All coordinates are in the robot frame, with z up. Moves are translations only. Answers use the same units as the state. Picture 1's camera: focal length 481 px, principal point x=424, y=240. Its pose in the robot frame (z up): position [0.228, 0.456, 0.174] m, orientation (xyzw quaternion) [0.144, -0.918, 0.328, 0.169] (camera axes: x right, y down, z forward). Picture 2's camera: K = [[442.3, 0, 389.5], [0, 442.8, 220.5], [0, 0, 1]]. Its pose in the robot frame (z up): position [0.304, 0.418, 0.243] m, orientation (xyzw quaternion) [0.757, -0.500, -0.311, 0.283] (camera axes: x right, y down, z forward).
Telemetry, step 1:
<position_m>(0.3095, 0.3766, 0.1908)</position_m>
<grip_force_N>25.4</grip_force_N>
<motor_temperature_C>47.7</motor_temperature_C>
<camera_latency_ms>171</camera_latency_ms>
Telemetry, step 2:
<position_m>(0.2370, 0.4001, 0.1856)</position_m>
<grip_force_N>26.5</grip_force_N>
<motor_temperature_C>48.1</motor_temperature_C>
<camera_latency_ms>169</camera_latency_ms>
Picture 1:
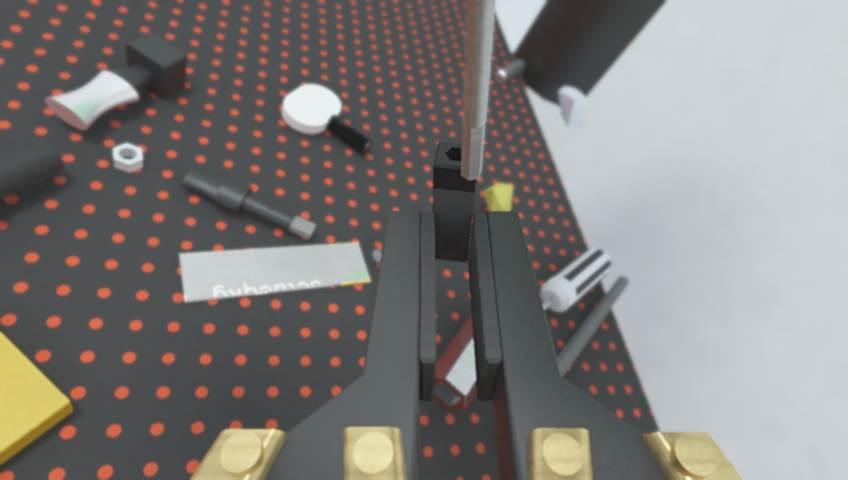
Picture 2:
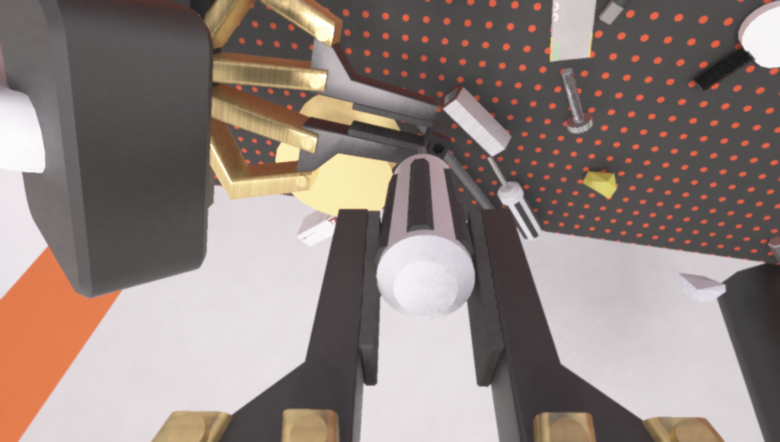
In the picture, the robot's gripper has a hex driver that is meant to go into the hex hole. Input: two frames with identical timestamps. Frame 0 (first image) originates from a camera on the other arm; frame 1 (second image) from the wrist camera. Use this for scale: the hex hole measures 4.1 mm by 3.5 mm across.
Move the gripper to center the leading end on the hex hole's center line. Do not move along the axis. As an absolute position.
(0.2394, 0.3953, 0.1845)
